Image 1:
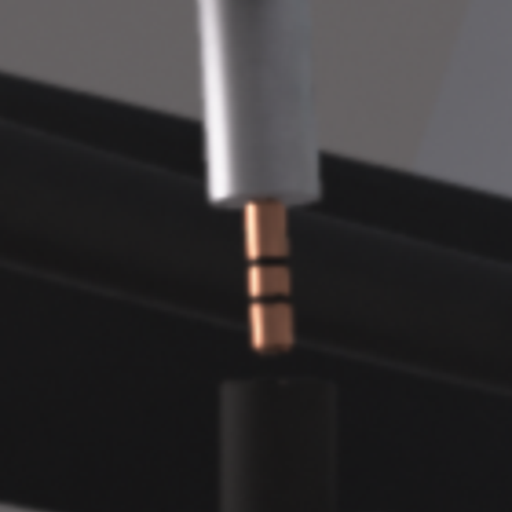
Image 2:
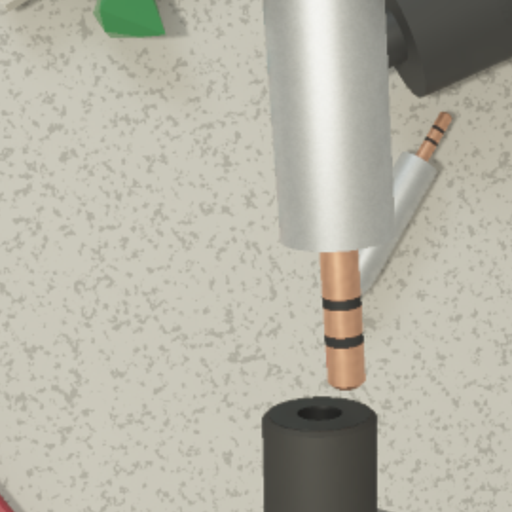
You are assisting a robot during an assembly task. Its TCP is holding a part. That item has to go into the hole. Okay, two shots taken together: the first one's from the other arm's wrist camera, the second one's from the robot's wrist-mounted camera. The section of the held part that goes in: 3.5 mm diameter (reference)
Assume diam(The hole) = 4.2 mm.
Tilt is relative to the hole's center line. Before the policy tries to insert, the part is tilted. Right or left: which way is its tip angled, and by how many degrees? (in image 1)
Right, 3 degrees
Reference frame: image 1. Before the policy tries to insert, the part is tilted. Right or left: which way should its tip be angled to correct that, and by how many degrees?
Left, 3 degrees
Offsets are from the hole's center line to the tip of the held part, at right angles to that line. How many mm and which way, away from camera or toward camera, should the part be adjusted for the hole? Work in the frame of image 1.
3 mm away from the camera.
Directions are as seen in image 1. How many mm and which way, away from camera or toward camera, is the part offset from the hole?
3 mm toward the camera.
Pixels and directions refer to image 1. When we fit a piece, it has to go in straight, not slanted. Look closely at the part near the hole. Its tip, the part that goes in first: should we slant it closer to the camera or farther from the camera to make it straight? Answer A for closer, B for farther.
B
